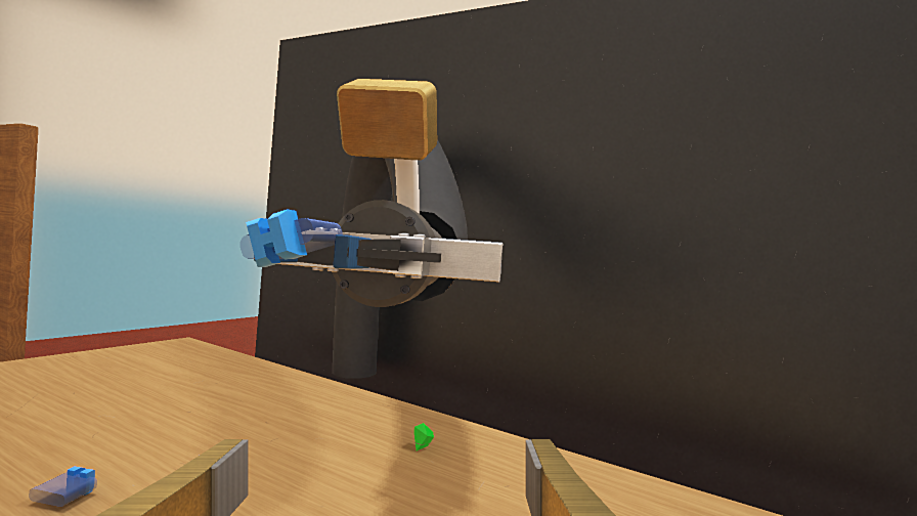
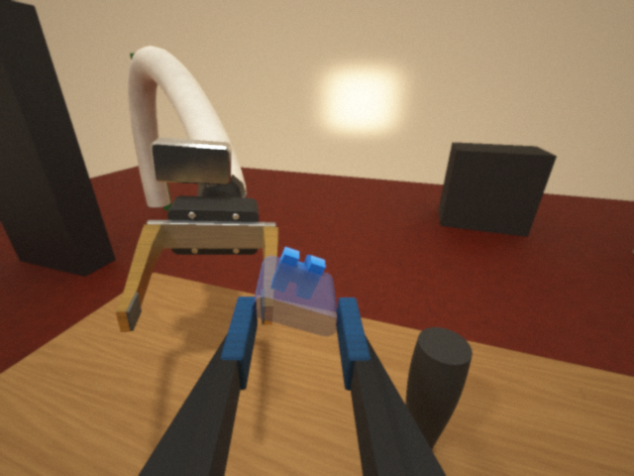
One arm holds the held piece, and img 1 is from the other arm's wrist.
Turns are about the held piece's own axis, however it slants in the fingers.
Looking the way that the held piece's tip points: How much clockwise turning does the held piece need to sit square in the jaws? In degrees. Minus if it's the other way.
-20

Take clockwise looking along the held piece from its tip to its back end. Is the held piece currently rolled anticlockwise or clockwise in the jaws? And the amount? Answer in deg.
Anticlockwise, 20°
